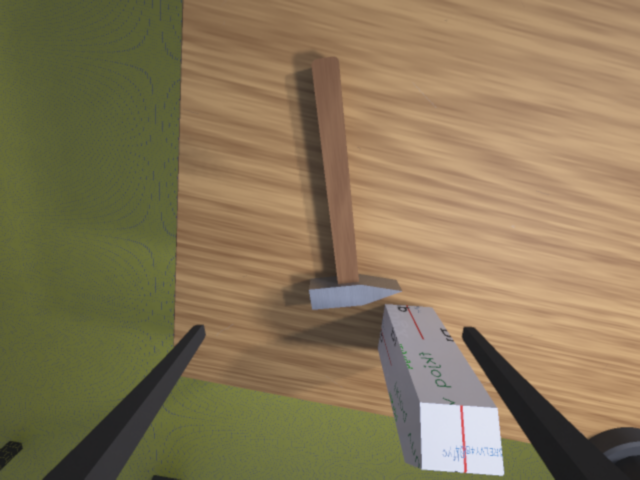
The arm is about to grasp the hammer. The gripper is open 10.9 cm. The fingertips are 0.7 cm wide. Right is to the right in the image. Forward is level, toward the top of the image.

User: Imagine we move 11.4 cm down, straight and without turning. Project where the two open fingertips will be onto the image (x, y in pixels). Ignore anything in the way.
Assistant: (266, 240) and (395, 239)

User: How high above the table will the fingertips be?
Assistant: 3.3 cm

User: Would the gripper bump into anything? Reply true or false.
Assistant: false
